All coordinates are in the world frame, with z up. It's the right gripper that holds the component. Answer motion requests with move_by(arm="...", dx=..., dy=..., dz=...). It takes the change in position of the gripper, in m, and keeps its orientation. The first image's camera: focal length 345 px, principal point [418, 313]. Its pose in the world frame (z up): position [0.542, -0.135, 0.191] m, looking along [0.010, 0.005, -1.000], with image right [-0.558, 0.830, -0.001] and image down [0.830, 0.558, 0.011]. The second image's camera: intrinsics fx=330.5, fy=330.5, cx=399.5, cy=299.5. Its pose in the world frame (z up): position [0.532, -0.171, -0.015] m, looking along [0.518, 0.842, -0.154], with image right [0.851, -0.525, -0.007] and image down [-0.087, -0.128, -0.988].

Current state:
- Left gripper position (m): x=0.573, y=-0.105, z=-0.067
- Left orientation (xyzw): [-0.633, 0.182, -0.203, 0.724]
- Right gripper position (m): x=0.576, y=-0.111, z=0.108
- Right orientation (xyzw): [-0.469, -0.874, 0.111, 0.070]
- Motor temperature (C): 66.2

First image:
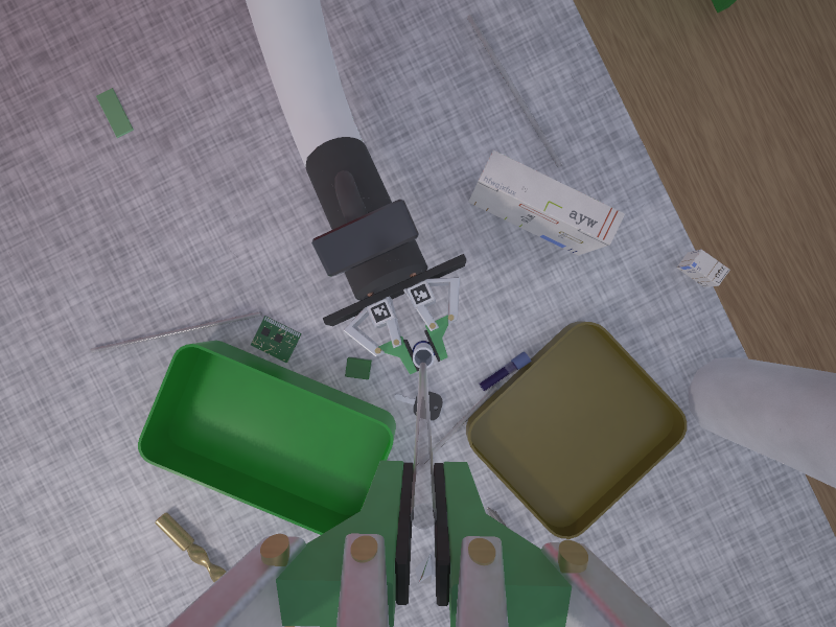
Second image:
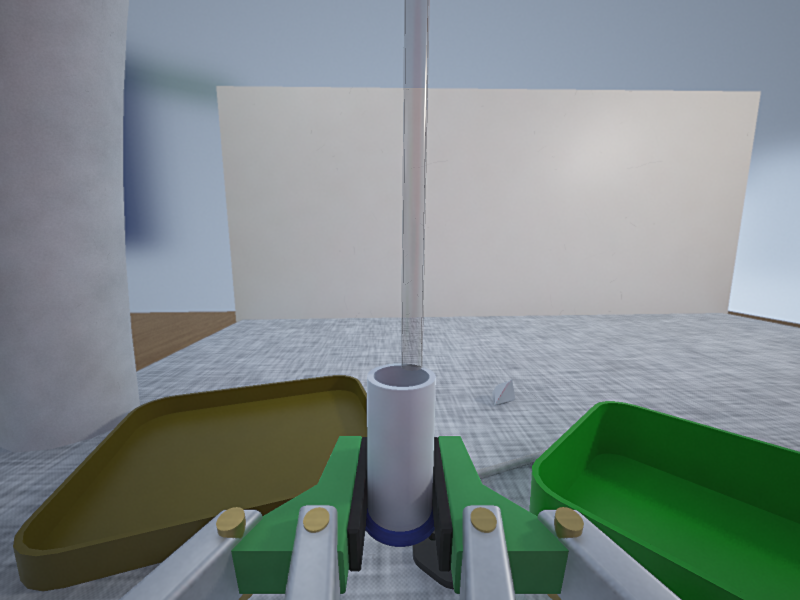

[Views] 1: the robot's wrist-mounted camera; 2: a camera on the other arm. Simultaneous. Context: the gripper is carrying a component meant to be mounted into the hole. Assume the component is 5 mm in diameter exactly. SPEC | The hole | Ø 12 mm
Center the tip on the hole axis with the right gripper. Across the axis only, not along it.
move_by(arm="right", dx=-0.005, dy=-0.003, dz=0.000)
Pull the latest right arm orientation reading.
[-0.469, -0.874, 0.111, 0.070]
